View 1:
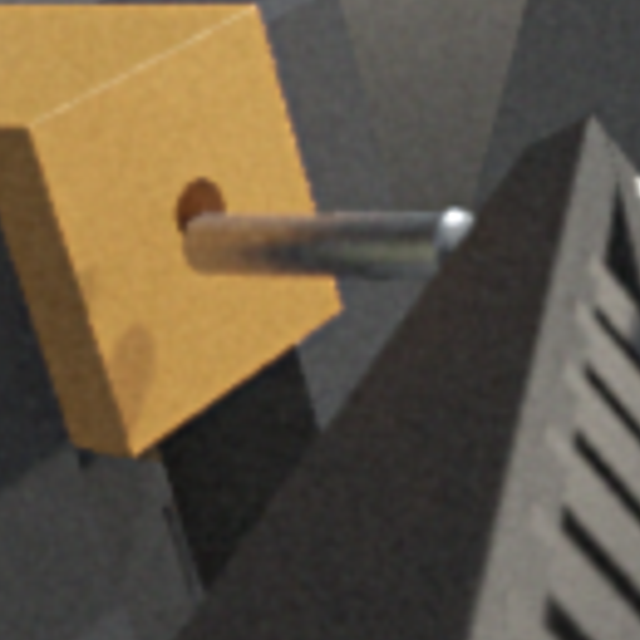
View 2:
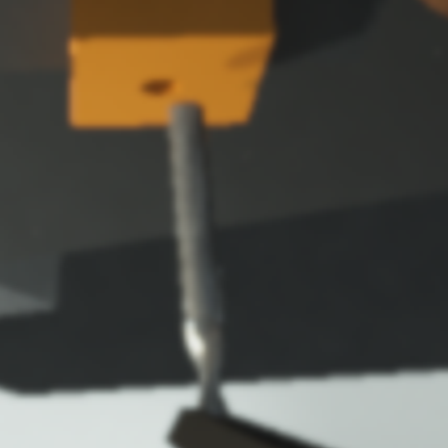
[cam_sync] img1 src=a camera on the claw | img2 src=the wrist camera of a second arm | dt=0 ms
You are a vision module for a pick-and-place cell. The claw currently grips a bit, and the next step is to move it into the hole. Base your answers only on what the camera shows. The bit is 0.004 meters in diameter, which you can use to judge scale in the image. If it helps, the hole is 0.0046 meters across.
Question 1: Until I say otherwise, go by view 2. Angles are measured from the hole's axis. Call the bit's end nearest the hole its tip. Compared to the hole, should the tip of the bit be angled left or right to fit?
Right.
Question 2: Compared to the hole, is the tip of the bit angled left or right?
Left.
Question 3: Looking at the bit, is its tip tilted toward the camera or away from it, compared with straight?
toward
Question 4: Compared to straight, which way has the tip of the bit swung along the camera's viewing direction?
Toward the camera
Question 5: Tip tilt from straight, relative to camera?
6° toward the camera.
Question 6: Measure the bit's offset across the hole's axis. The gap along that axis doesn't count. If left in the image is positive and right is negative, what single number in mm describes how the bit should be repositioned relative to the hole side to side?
+2.8 mm
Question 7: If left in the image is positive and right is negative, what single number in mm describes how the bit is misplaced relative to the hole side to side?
-2.8 mm
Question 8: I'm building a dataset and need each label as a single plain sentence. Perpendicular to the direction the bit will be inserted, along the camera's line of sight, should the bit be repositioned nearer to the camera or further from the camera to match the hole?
It should be repositioned further from the camera.
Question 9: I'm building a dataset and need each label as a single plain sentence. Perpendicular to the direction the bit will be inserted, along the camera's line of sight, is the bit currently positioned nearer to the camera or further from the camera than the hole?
It is positioned nearer to the camera.
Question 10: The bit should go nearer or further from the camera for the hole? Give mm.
Further, 0.7 mm.
